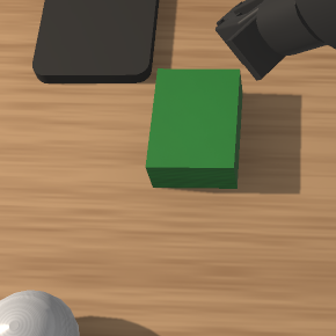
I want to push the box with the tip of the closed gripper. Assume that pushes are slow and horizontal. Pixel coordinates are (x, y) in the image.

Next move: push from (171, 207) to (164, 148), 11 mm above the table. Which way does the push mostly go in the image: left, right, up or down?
up

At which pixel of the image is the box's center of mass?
(196, 127)

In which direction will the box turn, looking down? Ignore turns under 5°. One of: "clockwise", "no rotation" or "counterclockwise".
clockwise
